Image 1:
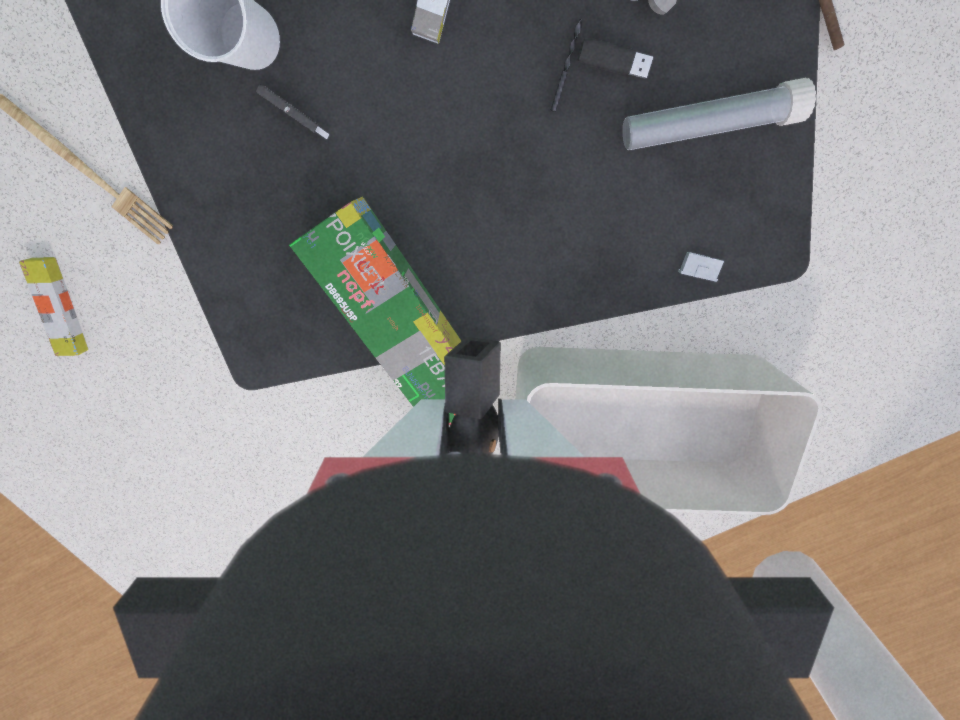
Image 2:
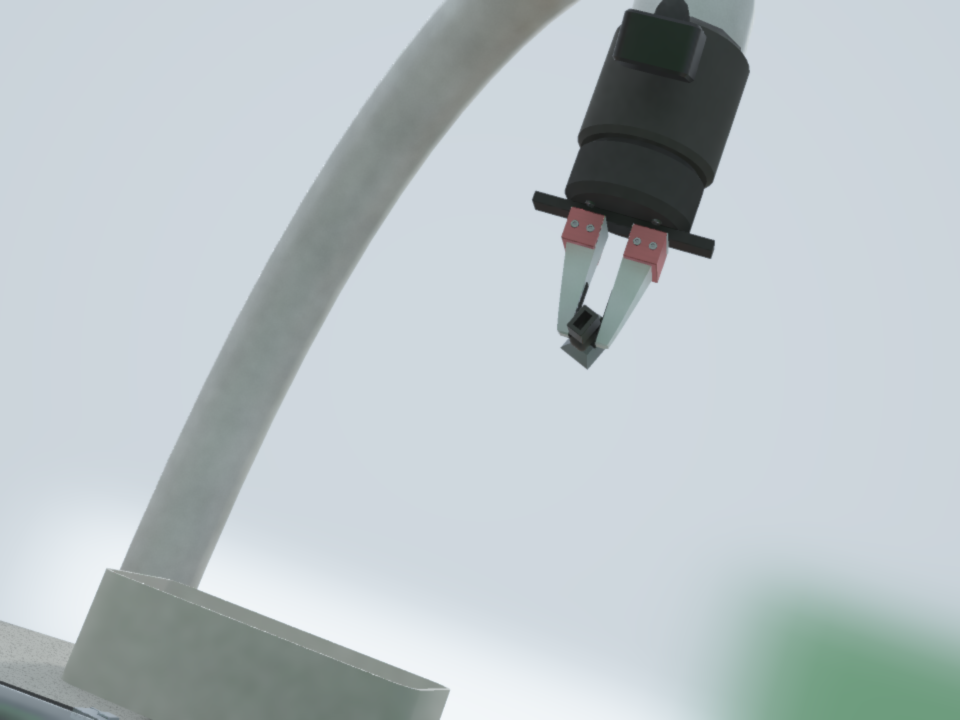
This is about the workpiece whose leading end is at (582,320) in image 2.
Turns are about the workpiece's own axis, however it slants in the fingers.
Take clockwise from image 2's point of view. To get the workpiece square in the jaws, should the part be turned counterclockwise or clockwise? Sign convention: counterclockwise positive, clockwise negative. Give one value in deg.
21
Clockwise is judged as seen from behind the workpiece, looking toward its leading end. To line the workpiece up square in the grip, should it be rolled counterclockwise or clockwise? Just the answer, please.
Clockwise
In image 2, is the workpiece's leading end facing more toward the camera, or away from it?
Toward
